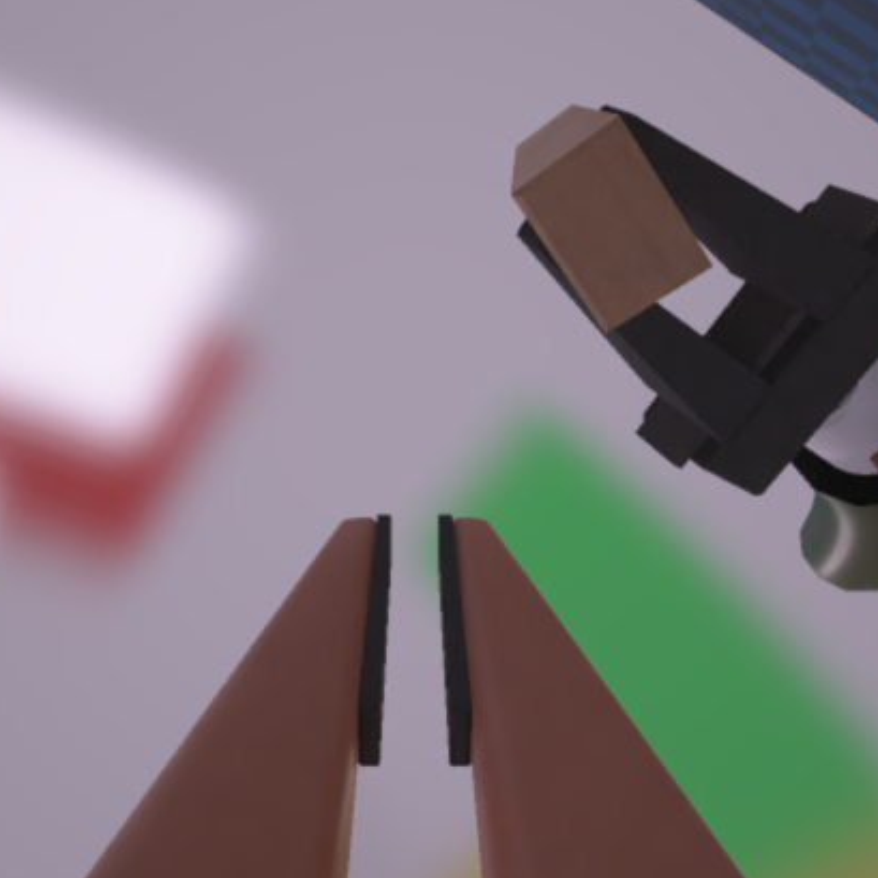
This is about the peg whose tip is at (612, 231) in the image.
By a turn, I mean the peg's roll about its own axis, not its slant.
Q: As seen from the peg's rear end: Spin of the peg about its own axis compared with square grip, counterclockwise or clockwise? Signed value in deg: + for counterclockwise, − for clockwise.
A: 20

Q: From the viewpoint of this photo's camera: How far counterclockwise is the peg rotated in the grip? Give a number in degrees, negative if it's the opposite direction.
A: -20

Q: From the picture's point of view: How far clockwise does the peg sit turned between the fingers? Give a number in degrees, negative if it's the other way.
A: 20

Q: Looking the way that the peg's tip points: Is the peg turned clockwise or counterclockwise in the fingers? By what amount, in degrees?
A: counterclockwise, 20°
